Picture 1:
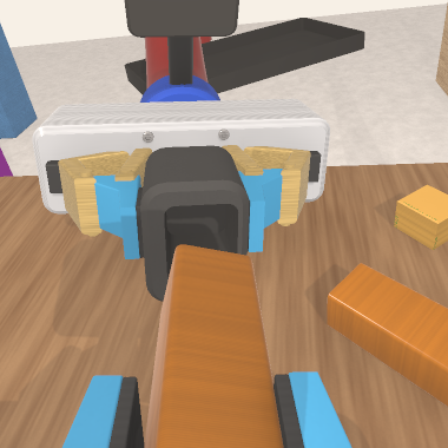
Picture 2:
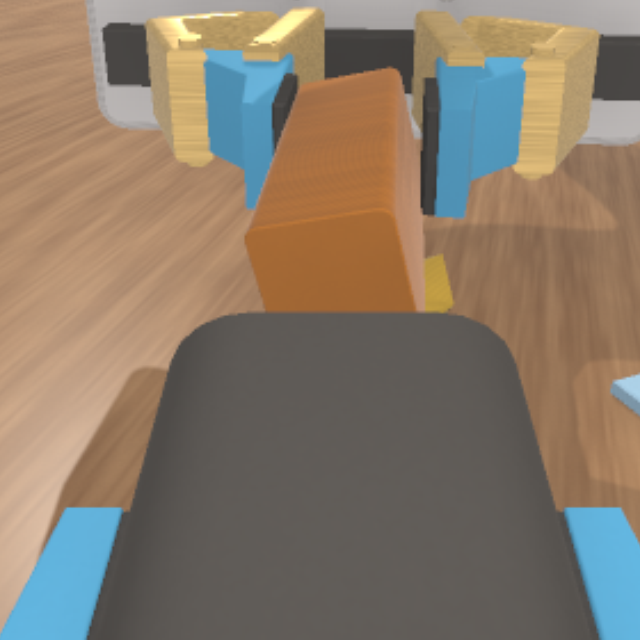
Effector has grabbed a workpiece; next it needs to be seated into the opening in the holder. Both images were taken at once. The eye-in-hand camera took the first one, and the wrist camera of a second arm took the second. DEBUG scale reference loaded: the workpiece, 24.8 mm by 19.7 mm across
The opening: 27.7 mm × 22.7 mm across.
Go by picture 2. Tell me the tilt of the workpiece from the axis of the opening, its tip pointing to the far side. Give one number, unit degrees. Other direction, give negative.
-2.3

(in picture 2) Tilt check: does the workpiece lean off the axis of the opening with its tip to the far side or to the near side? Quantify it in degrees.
2.3° to the near side

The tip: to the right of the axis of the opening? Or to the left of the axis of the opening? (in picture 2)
right

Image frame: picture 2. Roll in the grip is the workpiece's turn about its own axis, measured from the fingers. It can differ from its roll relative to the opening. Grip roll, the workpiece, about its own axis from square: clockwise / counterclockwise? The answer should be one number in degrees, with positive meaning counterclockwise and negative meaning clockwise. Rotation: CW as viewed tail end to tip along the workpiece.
-12.8

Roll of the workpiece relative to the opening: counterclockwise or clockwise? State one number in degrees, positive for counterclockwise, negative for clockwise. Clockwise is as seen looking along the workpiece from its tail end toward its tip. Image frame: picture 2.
-12.8

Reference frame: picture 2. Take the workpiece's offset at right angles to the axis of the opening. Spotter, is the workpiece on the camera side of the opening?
Yes

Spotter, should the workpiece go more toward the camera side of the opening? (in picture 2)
No

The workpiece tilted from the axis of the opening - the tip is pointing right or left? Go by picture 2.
left

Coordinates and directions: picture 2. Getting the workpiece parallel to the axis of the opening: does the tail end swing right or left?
left
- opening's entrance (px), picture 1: (202, 244)
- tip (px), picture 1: (205, 287)
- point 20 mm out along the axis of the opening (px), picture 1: (207, 284)
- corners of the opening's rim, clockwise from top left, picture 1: (163, 206), (238, 203), (236, 278), (167, 282)
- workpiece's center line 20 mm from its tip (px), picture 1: (205, 349)
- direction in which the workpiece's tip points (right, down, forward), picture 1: [-0.02, -0.42, 0.91]
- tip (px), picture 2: (337, 300)
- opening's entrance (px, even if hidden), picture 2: (326, 458)
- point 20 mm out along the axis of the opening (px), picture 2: (329, 330)
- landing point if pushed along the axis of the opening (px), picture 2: (335, 445)
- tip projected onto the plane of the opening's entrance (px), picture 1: (198, 239)
